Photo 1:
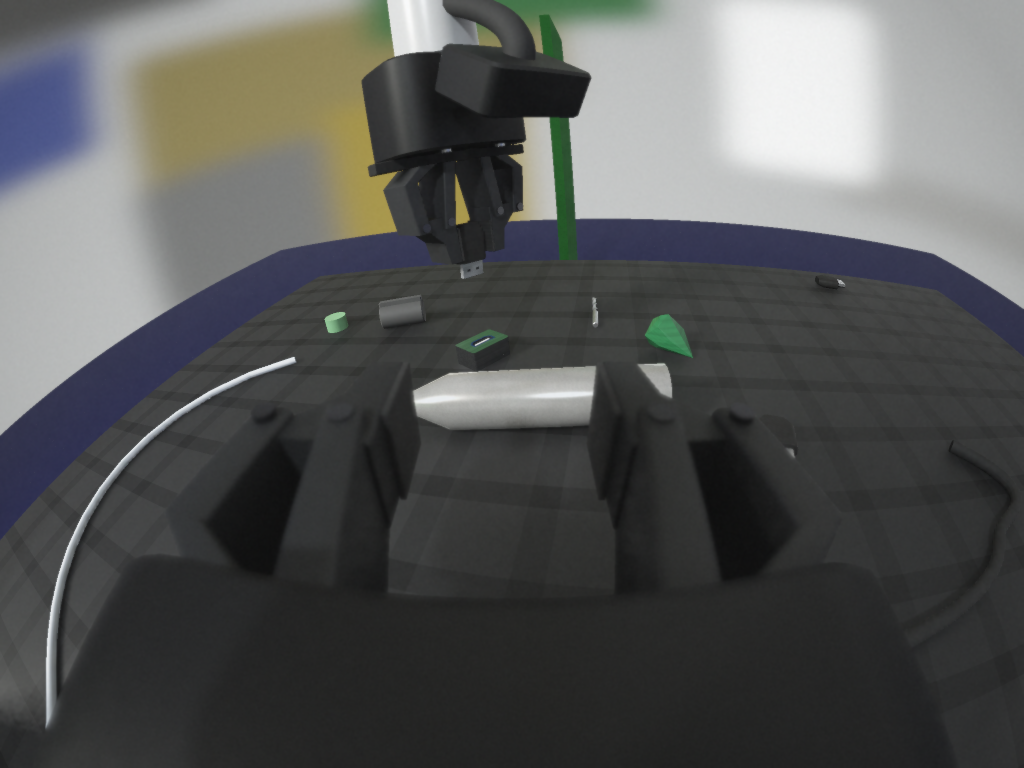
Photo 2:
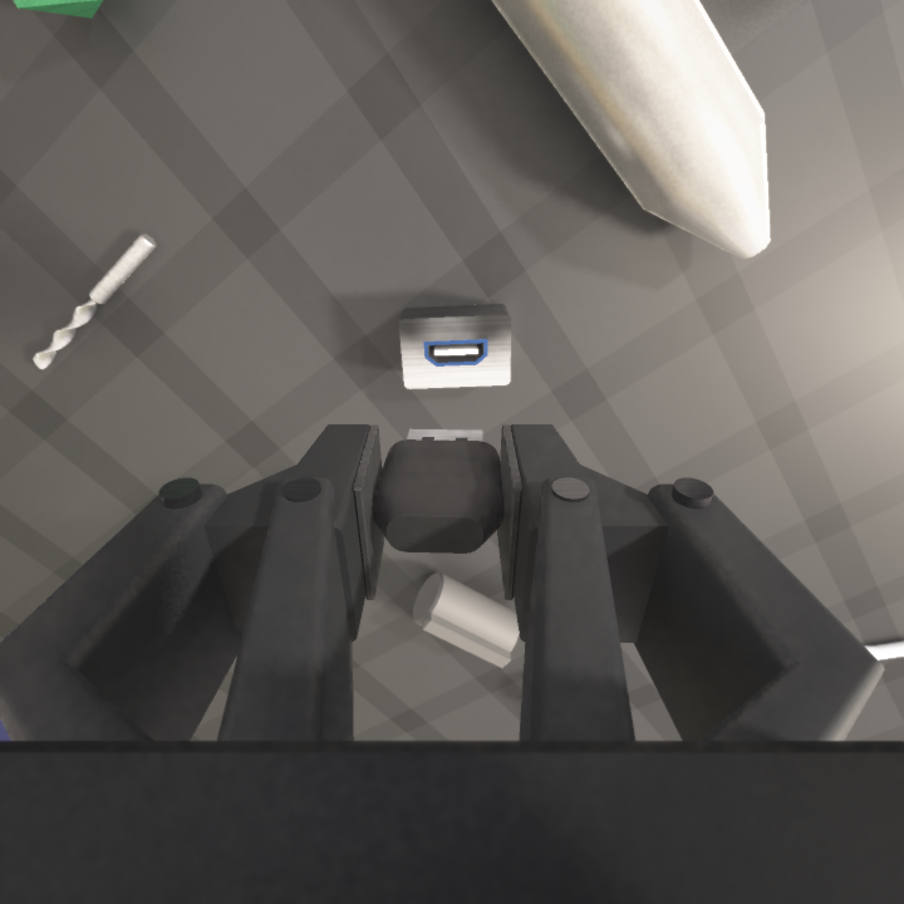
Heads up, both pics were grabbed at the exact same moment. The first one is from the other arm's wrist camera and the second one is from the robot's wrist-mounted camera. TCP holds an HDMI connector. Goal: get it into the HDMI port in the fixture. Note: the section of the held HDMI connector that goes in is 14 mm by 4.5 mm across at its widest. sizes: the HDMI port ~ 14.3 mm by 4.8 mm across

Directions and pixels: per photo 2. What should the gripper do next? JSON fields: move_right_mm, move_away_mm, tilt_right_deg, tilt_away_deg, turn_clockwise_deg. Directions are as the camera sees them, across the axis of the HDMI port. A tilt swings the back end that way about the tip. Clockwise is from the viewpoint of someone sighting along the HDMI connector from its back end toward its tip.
{"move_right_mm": 2.1, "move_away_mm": -4.5, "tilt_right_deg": 2, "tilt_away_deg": 1, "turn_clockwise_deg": -2}
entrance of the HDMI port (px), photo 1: (481, 340)
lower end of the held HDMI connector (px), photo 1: (471, 275)
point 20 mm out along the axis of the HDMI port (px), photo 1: (477, 310)
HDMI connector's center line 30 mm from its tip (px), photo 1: (467, 225)
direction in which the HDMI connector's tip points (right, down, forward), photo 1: [0.05, 0.86, 0.51]
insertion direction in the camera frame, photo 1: [0.09, 0.85, 0.52]
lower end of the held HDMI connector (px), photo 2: (446, 439)
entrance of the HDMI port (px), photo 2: (456, 353)
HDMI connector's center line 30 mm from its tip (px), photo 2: (435, 531)
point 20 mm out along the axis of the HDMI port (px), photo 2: (456, 380)
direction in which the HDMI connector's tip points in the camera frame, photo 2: [0.04, -0.46, 0.89]
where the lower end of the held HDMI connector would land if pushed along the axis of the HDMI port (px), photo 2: (447, 369)
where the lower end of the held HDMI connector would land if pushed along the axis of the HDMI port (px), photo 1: (480, 337)
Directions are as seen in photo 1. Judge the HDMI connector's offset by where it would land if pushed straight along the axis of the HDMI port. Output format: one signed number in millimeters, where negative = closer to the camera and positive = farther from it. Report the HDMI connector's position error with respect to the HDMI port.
4.9
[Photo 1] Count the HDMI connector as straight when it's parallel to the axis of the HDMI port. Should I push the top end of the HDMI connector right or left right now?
Left
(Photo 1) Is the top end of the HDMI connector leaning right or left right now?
Right
